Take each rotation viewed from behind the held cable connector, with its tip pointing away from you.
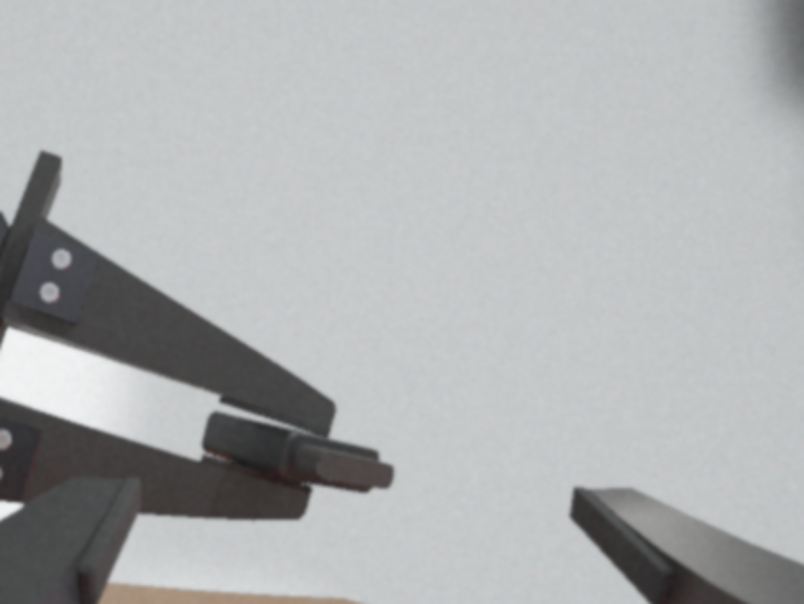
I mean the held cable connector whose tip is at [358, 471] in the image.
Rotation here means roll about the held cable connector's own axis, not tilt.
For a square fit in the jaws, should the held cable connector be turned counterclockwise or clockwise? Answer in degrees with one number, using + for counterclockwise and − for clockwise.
4
